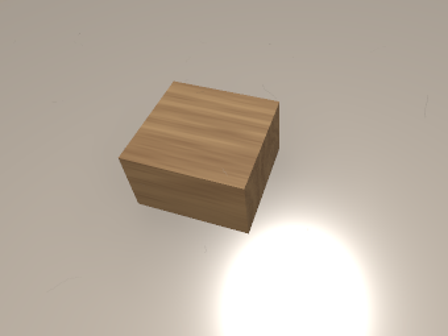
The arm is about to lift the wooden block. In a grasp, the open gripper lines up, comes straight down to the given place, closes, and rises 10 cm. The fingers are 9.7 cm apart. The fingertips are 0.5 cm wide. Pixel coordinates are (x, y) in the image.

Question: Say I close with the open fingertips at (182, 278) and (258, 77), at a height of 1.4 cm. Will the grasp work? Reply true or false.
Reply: true
